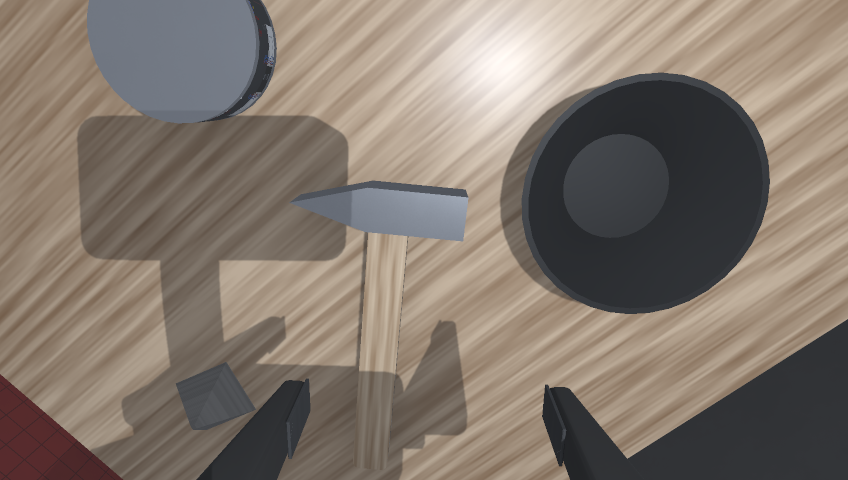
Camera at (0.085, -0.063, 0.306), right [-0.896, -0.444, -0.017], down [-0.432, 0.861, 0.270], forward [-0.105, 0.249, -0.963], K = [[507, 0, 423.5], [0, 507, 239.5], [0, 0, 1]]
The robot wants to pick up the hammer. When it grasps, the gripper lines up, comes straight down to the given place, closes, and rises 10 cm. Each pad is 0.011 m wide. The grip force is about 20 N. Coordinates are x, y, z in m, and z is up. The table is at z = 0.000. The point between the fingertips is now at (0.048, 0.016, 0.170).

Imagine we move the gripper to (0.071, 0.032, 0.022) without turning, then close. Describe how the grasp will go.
The fingers miss it, and close on air.

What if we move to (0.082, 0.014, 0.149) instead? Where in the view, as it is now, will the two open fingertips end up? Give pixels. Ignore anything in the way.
(234, 314) and (445, 319)

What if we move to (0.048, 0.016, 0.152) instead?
(322, 364) and (532, 369)

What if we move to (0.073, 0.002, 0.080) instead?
(317, 239) and (470, 242)

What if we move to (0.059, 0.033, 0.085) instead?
(317, 311) and (467, 315)

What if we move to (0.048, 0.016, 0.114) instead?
(341, 317) and (514, 321)

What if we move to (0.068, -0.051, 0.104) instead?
(368, 144) and (549, 148)

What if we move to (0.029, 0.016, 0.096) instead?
(386, 318) and (544, 322)
